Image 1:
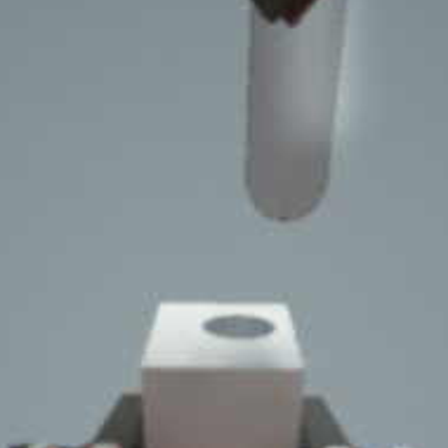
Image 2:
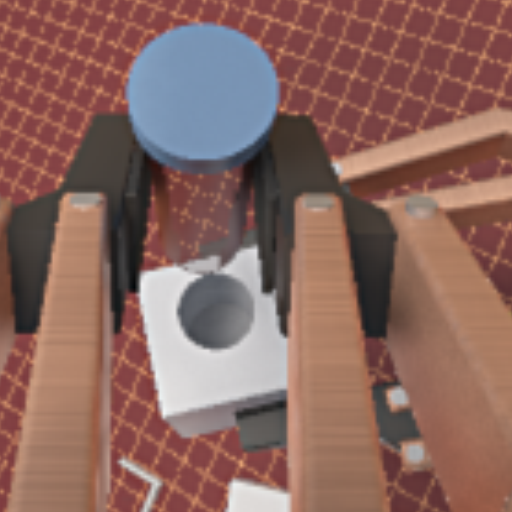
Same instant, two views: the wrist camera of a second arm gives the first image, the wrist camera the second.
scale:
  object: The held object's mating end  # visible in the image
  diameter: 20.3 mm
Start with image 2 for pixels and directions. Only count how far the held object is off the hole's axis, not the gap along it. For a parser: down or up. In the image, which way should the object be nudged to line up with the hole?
down
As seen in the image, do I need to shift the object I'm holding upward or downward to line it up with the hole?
downward
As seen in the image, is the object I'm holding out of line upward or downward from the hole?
upward
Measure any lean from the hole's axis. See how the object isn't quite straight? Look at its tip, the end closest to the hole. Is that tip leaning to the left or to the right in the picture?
Left
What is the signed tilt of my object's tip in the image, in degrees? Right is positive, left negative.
-4°
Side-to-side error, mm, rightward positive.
-1.9 mm
